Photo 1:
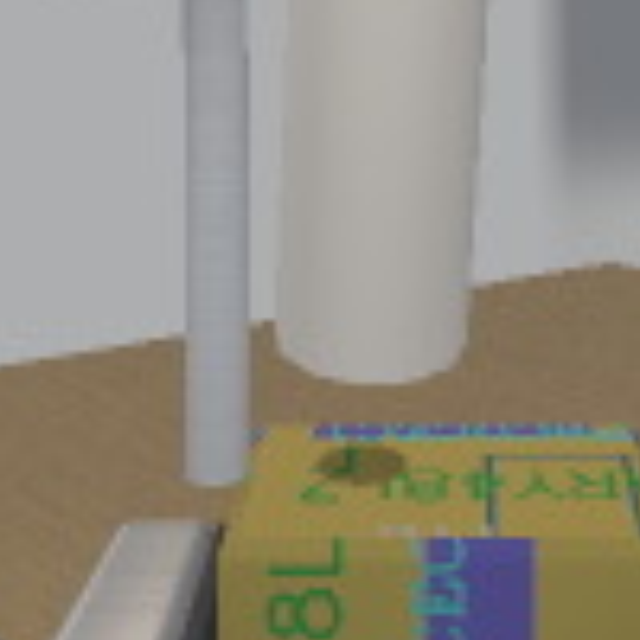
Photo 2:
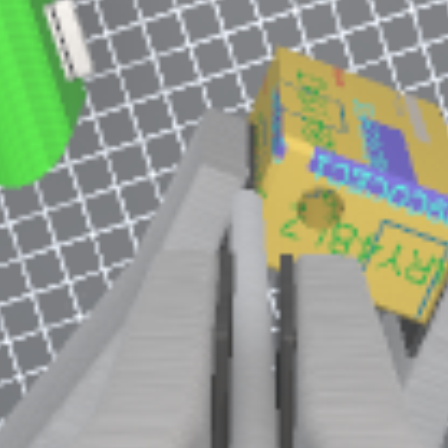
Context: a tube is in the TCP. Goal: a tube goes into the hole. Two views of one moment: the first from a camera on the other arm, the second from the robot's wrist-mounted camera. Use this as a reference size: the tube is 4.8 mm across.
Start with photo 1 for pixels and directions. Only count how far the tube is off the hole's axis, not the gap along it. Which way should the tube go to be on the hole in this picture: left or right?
right
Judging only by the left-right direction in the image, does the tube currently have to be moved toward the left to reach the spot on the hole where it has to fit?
No
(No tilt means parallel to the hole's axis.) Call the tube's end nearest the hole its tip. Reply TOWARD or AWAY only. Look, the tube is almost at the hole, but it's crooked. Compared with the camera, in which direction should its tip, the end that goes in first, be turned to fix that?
AWAY
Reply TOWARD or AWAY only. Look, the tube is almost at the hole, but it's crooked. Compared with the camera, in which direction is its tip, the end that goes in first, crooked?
TOWARD
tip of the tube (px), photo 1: (218, 474)
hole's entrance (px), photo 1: (362, 464)
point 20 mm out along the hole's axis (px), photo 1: (362, 201)
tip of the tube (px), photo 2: (246, 205)
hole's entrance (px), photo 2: (320, 208)
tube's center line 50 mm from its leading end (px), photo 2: (253, 423)
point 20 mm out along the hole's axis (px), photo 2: (329, 292)
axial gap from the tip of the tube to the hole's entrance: 0.6 mm
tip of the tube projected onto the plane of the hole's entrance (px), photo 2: (246, 202)
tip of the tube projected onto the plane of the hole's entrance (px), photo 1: (218, 483)
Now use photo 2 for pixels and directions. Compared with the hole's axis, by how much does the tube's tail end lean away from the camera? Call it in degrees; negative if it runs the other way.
-6
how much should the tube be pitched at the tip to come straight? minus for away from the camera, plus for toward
+6°
